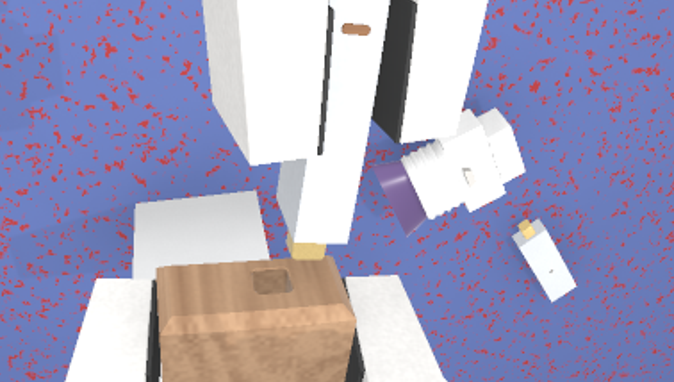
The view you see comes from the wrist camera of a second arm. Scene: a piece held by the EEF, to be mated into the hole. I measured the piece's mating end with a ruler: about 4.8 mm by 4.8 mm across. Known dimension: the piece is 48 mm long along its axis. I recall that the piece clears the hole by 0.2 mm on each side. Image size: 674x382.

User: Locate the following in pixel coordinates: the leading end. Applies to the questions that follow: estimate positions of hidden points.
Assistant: (304, 251)
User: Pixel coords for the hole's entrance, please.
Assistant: (272, 280)
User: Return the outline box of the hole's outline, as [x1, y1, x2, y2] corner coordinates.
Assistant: [250, 267, 293, 294]
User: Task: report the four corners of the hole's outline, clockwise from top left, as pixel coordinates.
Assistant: (250, 269), (286, 267), (293, 291), (256, 294)
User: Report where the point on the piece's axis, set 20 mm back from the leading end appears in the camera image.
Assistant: (326, 118)
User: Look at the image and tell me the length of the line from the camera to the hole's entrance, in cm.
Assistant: 10.0 cm
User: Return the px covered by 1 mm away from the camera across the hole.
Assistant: 4.7
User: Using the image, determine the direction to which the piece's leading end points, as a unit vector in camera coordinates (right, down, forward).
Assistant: [-0.08, 0.94, 0.34]
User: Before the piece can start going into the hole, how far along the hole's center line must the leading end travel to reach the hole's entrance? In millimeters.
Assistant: 2.2 mm
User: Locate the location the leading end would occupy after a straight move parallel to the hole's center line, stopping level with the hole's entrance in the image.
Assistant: (303, 263)
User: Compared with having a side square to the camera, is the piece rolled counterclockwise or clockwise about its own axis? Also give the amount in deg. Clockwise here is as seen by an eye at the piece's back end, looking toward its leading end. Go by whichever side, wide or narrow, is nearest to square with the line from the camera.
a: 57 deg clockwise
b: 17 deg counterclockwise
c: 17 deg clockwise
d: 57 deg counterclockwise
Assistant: b
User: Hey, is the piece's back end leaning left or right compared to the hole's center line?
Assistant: right
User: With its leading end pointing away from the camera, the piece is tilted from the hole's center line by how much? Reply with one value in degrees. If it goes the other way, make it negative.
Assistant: -8
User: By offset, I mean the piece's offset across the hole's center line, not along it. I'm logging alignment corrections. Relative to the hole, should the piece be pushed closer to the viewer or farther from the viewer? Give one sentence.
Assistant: It should be pushed closer to the viewer.
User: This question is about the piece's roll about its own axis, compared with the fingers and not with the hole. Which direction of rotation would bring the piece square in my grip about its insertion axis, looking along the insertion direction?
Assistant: Counterclockwise
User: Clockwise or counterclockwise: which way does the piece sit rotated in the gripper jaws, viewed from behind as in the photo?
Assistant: Clockwise
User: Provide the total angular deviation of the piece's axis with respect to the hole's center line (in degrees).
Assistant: 9
